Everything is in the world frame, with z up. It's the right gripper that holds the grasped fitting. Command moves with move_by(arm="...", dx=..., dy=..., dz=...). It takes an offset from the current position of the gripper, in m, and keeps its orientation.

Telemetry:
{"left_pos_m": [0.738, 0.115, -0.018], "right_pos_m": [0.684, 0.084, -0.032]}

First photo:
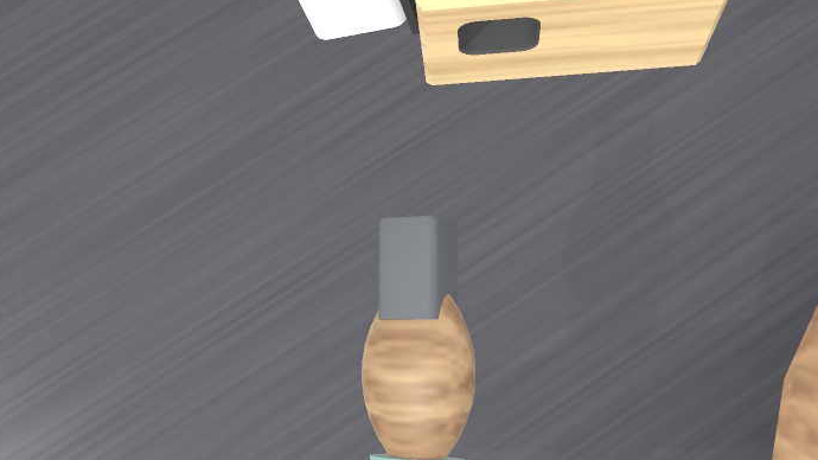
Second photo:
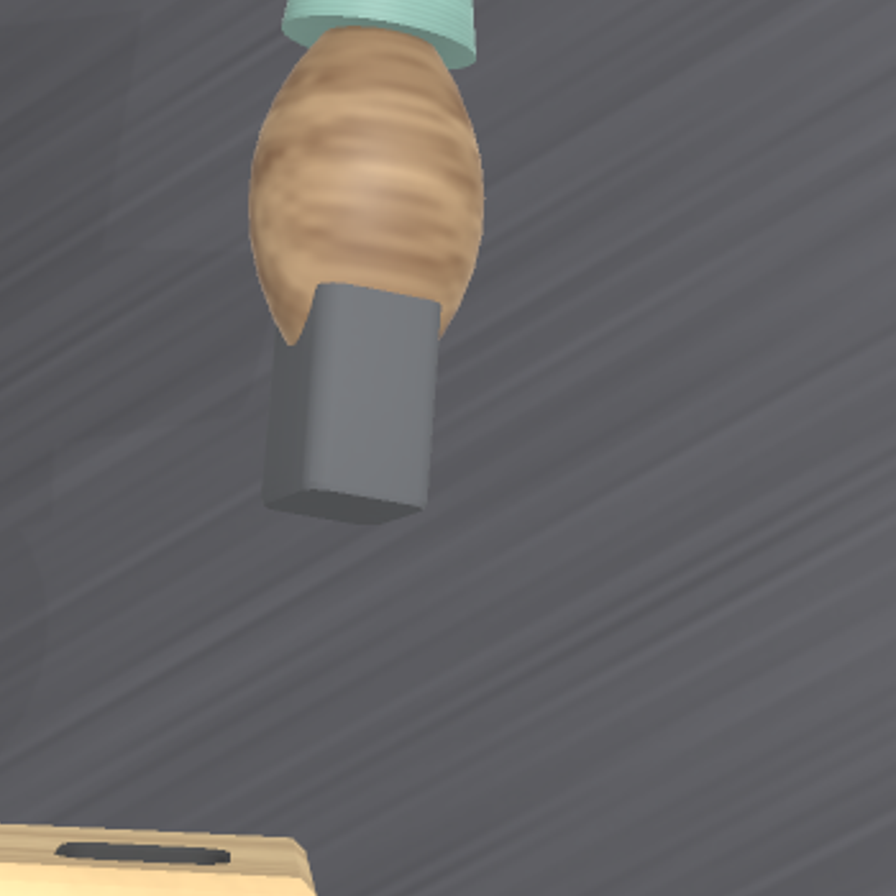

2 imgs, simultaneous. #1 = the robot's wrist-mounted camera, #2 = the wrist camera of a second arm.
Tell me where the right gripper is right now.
[0.684, 0.084, -0.032]

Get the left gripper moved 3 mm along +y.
move_by(arm="left", dx=0.000, dy=0.003, dz=0.000)
